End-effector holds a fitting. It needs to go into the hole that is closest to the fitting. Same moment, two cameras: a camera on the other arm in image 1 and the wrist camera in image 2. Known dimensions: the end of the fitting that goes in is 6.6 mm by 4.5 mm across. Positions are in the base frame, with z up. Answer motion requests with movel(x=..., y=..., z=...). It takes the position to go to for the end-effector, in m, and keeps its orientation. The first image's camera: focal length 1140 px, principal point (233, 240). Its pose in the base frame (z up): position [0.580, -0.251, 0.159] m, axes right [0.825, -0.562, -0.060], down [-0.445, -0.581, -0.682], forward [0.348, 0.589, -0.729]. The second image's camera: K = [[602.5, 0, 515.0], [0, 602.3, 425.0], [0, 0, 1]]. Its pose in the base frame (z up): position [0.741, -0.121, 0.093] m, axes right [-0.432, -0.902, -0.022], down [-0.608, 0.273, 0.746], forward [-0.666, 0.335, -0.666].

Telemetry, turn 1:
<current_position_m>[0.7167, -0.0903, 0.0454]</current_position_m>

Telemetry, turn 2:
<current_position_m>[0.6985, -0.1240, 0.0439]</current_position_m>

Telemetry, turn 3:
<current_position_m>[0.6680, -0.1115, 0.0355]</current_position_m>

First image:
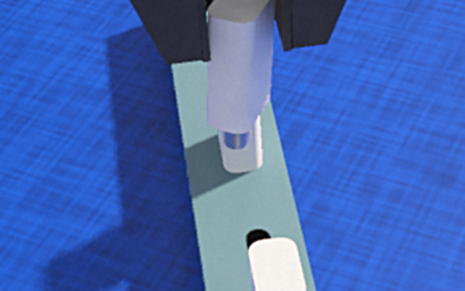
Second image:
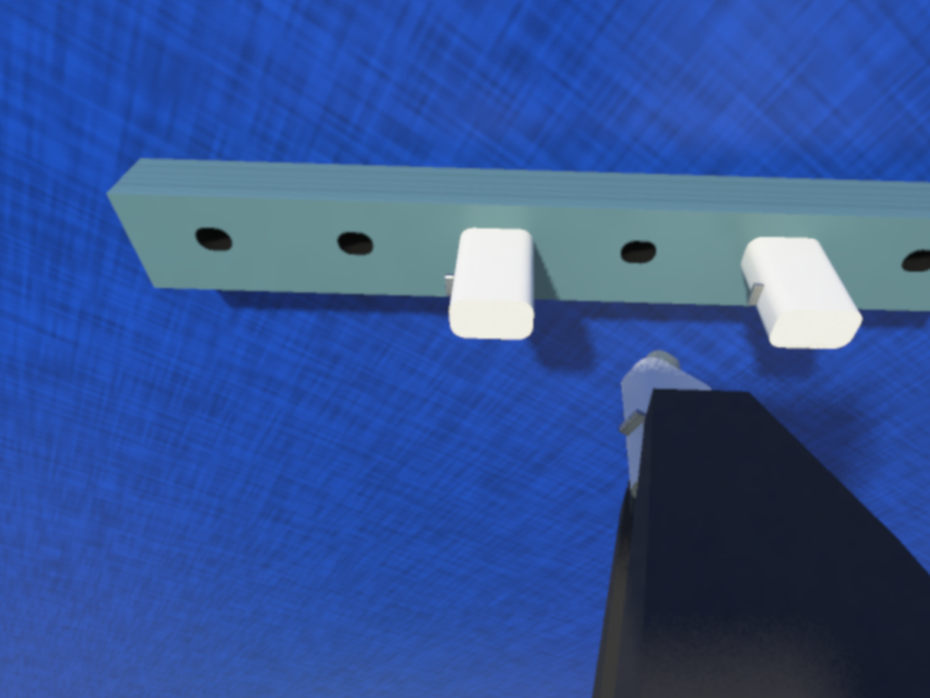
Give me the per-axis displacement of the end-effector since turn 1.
[-0.0487, -0.0212, -0.0099]
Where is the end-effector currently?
[0.6680, -0.1115, 0.0355]
